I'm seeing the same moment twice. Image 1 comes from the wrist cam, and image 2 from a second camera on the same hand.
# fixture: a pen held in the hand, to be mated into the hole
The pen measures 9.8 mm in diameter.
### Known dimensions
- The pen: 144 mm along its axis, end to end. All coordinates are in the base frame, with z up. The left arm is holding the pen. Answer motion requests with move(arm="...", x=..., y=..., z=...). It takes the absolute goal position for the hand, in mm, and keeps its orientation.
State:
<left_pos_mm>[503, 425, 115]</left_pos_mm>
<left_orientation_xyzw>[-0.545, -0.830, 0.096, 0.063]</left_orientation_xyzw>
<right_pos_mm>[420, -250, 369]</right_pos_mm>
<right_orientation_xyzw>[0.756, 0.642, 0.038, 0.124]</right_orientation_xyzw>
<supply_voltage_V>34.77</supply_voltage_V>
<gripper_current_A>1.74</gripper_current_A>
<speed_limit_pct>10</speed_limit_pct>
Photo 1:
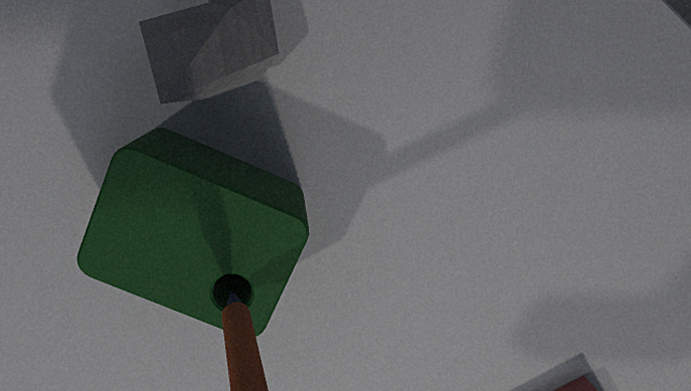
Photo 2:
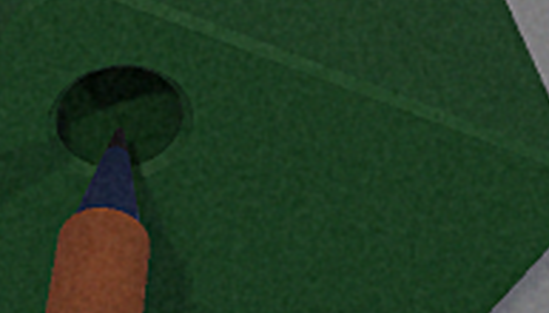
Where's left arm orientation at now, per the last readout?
[-0.545, -0.830, 0.096, 0.063]
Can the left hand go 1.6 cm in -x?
move(arm="left", x=487, y=425, z=115)
